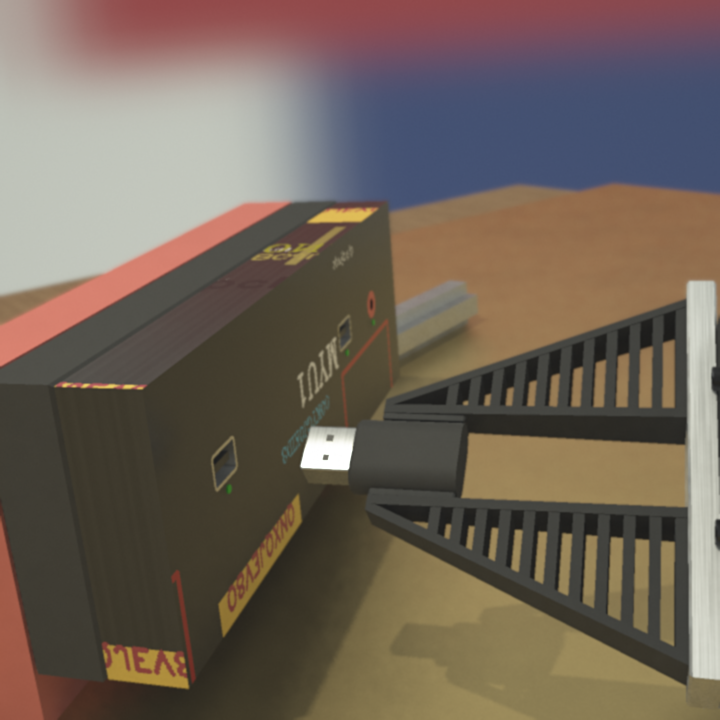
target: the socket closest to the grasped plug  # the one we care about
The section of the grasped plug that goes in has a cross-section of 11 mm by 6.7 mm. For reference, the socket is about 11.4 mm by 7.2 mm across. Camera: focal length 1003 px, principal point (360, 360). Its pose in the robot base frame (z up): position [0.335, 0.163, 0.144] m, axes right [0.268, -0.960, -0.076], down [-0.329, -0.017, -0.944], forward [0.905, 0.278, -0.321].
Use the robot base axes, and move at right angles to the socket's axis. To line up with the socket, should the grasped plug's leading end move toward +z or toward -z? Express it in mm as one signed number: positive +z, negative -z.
-1
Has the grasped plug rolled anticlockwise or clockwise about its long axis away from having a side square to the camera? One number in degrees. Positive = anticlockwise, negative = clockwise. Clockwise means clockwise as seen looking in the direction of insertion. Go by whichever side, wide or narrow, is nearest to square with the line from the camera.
-30
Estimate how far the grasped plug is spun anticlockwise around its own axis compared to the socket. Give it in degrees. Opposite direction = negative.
35
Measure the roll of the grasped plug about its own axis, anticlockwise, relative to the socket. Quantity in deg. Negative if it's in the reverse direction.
35
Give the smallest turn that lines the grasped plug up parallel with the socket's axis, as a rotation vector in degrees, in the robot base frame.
[0, 0, 0]
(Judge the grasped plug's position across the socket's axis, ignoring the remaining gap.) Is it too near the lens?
No
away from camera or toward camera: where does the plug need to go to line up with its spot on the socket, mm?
toward camera, 3 mm
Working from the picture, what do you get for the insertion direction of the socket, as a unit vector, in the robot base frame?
[0.00, 1.00, 0.00]
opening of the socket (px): (224, 463)
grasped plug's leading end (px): (309, 454)
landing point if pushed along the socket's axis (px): (230, 450)
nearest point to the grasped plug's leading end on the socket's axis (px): (304, 467)
